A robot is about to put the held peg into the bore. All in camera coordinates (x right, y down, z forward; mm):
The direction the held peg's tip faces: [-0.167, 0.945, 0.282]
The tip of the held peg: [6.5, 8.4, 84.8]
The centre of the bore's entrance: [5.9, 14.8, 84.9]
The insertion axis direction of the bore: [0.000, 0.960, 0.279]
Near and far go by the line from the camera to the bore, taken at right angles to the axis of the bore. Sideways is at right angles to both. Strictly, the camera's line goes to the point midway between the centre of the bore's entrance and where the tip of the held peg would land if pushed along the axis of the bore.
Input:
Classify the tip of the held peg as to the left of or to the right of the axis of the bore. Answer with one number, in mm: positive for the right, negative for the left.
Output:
0.4

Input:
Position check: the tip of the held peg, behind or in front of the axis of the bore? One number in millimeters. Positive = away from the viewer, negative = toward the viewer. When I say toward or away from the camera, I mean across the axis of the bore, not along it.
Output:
1.7

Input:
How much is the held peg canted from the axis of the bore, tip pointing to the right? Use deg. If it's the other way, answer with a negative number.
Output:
-10
